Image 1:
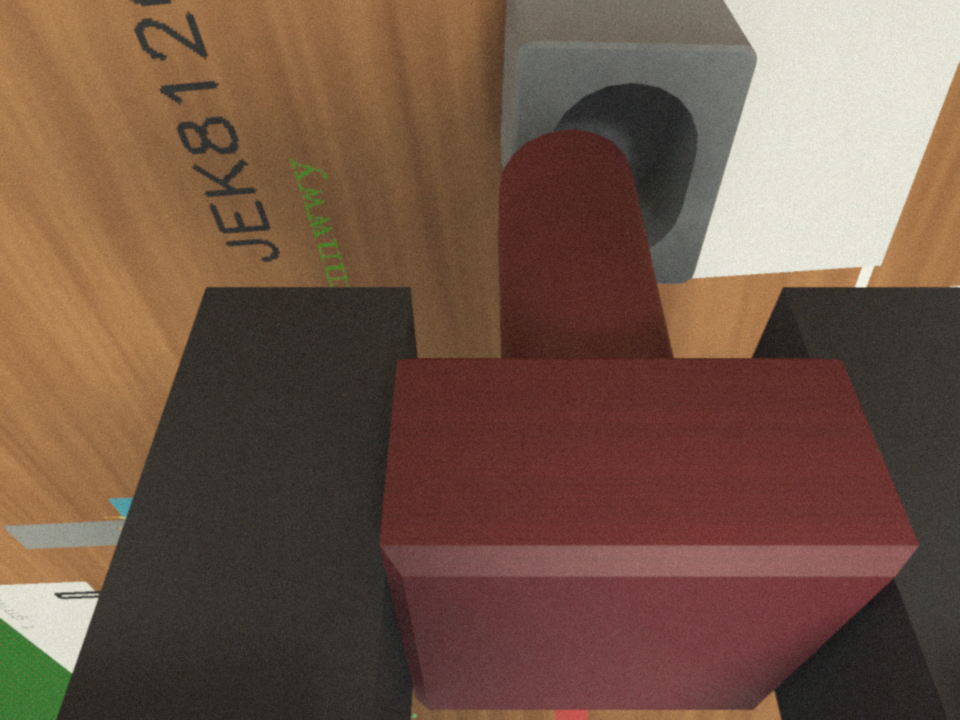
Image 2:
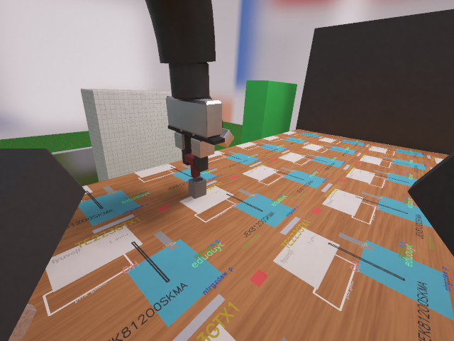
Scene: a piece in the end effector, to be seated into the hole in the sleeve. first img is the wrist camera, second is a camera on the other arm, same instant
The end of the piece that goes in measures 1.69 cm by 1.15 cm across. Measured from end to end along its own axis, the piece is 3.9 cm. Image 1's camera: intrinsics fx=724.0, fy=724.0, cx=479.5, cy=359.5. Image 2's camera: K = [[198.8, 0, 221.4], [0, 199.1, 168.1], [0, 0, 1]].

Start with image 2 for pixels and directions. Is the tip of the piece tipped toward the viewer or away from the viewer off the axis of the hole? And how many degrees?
Away, 3 deg
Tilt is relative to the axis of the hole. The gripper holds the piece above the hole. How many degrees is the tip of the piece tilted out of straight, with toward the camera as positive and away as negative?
-3°
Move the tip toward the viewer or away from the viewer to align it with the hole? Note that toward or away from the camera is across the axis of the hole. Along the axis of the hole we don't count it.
Toward
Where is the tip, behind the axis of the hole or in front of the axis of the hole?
Behind
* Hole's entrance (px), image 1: (616, 181)
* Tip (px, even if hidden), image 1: (561, 206)
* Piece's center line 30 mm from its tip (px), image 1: (596, 503)
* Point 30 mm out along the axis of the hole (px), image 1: (673, 428)
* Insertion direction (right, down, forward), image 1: [0.01, -0.72, 0.70]
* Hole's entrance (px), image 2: (197, 179)
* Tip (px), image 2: (195, 176)
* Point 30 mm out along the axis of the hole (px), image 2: (197, 163)
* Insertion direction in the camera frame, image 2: [-0.05, 0.93, 0.37]
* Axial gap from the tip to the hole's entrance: 5 mm
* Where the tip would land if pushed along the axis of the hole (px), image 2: (195, 178)
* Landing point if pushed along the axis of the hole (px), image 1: (558, 178)
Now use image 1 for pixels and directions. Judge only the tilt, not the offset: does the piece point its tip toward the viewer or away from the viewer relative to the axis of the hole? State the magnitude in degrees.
Toward, 4 deg
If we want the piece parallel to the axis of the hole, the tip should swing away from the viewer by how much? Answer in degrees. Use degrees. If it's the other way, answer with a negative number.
+4
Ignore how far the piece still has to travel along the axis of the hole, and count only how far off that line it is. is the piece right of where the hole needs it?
no
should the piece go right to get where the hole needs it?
yes
